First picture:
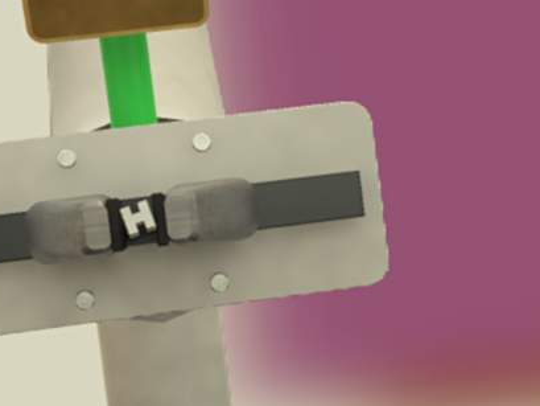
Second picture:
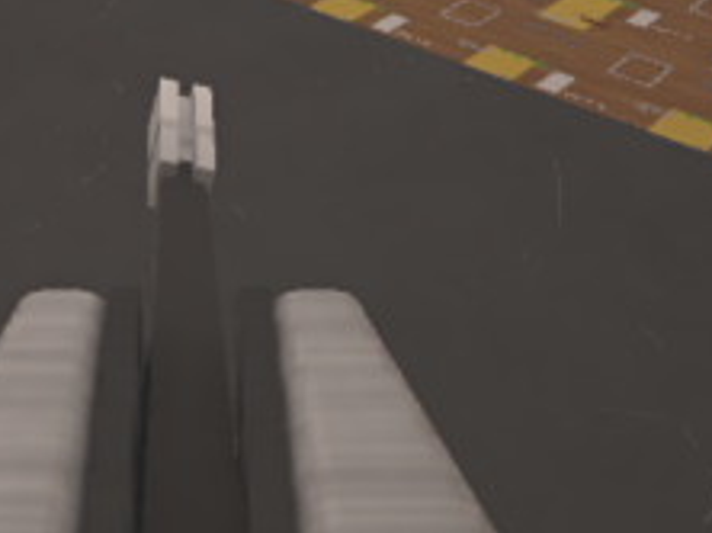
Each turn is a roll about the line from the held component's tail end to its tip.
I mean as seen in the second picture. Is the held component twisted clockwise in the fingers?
yes
